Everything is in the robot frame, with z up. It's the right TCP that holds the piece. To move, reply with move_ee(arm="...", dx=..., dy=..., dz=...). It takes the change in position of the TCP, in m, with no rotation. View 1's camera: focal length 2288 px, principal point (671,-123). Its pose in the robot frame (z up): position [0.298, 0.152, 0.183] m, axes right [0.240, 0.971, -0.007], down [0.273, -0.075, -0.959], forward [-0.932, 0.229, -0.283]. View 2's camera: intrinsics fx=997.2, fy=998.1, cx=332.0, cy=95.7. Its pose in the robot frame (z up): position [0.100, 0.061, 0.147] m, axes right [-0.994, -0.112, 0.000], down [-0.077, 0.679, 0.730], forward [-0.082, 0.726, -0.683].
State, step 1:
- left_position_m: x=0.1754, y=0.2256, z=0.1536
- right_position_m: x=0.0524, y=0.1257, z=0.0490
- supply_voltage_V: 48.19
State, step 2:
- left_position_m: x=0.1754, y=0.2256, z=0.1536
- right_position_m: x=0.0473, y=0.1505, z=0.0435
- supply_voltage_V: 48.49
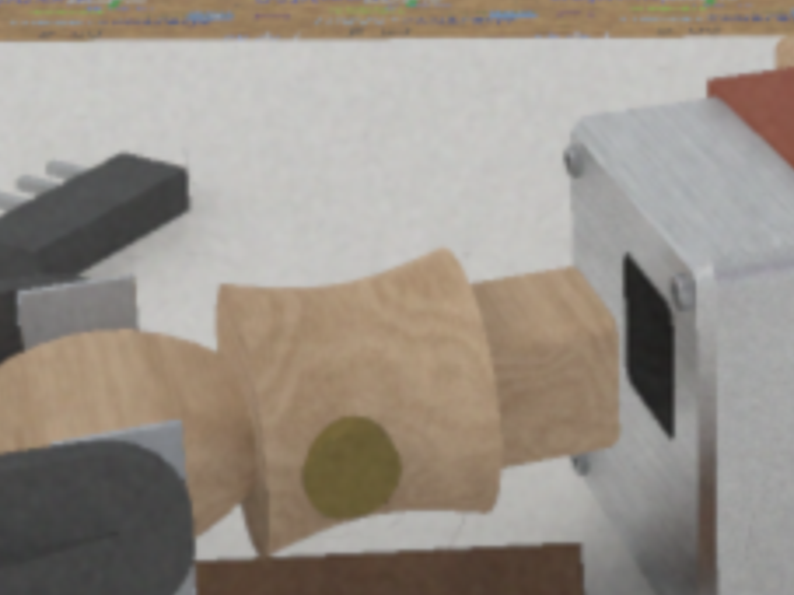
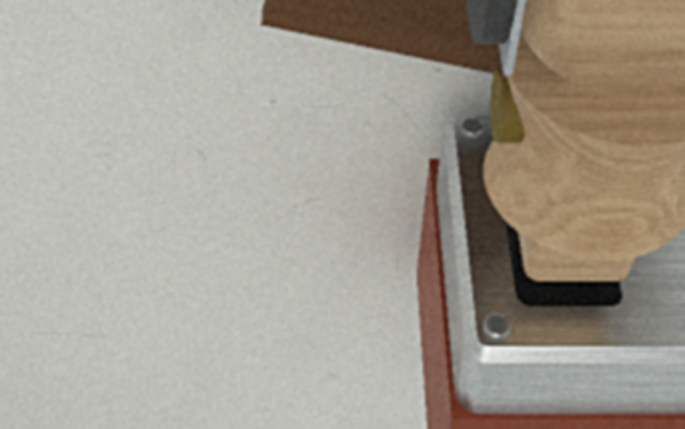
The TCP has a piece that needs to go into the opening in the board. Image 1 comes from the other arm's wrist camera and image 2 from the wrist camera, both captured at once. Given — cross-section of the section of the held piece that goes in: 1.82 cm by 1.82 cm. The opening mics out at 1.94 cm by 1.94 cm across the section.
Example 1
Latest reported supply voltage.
48.49 V
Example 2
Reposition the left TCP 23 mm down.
move_ee(arm="left", dx=0.0000, dy=0.0000, dz=-0.0230)
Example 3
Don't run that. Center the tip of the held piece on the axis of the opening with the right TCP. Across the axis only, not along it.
move_ee(arm="right", dx=0.0000, dy=0.0000, dz=0.0000)
